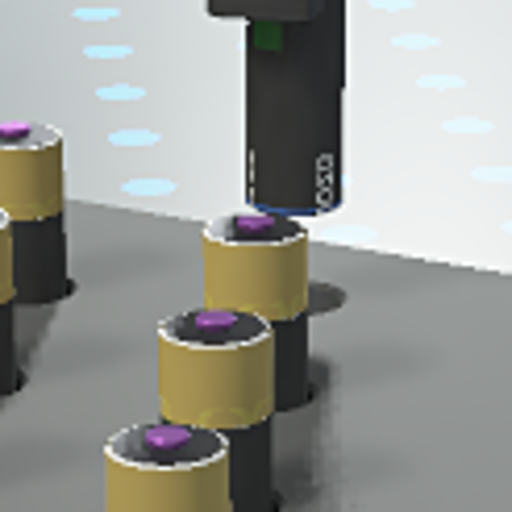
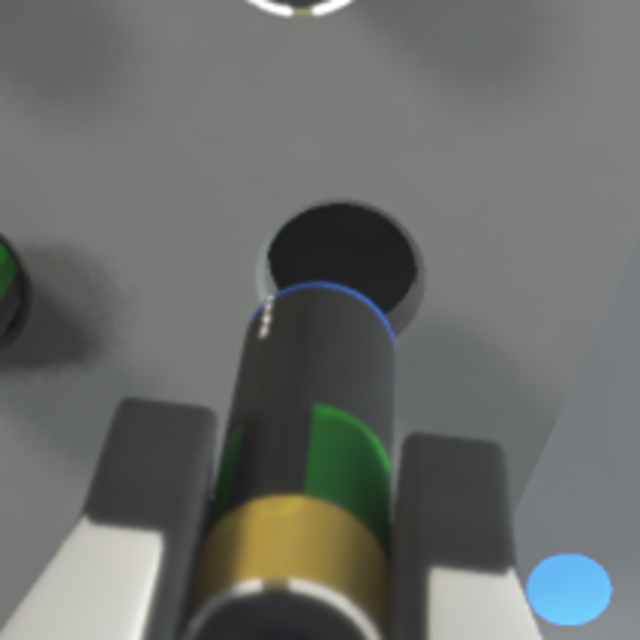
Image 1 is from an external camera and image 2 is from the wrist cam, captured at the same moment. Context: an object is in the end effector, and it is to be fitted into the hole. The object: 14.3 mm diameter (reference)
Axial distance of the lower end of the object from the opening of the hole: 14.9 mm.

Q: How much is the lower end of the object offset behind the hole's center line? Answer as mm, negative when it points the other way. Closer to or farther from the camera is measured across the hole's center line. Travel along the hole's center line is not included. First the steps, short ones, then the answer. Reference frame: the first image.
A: The first image: tip at [294, 204], hole at [289, 297]
The second image: tip at [319, 348], hole at [340, 278]
Let g be the gap along the axis, d the offset away from the first image's camera, and s the offset to the right in the first image
s ≈ 0.8 mm
In the first image it looks 13.7 mm out along the axis: 0.95 g + 0.32 d = 13.7
In the second image it looks -1.1 mm across the axis (right is positive): 0.96 d + 0.28 s = -1.1
Solving: g = 14.9 mm, d = -1.4 mm
So: -1.4
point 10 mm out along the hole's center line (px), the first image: [289, 233]
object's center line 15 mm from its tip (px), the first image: [295, 104]
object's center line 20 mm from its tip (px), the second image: [307, 453]
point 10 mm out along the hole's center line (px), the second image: [334, 318]
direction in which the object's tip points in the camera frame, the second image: [0.09, -0.35, 0.93]
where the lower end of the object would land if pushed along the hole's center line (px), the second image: [328, 286]
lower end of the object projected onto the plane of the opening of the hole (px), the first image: [294, 300]
